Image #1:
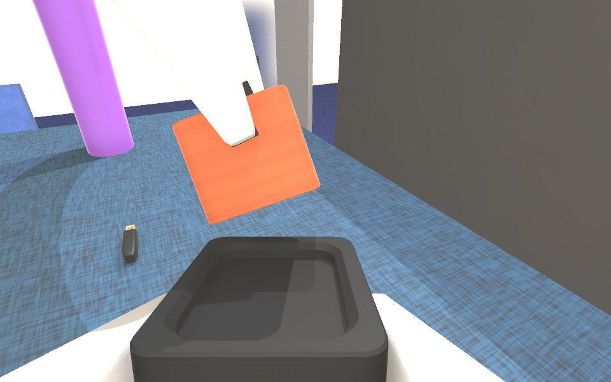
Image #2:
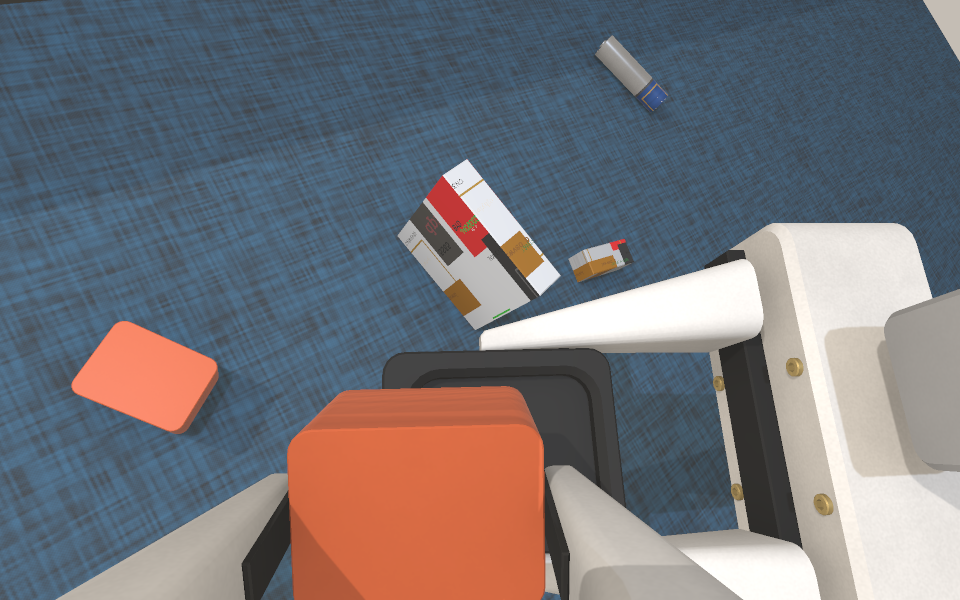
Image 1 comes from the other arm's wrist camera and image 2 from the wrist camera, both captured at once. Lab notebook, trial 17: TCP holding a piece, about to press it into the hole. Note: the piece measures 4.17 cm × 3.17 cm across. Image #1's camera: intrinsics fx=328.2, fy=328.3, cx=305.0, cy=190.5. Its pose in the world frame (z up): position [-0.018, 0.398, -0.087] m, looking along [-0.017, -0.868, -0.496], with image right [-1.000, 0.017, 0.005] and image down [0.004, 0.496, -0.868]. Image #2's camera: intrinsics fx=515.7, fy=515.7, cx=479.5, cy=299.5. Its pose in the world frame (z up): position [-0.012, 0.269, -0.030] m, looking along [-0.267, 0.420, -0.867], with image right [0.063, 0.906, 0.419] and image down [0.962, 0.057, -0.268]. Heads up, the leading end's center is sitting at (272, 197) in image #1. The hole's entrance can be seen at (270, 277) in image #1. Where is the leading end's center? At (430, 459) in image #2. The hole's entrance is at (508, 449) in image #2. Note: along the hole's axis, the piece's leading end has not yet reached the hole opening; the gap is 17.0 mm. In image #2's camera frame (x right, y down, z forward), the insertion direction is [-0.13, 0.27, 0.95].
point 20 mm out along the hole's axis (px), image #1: (268, 205)
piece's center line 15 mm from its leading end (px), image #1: (256, 153)
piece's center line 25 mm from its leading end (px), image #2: (419, 514)
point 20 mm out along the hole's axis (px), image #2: (525, 449)
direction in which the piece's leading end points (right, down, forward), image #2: [-0.02, -0.06, 1.00]
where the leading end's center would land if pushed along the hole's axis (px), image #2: (427, 458)
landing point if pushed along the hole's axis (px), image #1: (273, 247)

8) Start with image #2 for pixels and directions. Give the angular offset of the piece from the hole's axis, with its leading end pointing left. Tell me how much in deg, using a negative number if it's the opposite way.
-6

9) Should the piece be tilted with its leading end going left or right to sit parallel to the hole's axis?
left

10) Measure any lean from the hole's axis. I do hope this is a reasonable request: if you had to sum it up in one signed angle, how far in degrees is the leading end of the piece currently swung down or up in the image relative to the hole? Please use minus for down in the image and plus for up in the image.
+19°

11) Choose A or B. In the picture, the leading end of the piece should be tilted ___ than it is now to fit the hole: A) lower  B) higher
A

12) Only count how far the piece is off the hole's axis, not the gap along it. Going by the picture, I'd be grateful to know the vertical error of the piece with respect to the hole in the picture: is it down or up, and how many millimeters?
Down, 2.1 mm

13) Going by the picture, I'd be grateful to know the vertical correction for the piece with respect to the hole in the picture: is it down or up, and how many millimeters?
Up, 2.1 mm

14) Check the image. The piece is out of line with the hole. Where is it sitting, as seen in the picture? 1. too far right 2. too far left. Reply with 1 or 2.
2

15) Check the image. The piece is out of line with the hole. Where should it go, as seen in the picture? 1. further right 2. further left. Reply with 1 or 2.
1

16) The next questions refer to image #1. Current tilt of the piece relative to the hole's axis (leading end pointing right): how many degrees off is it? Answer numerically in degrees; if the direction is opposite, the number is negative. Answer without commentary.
18

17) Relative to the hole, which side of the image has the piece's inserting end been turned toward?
Right
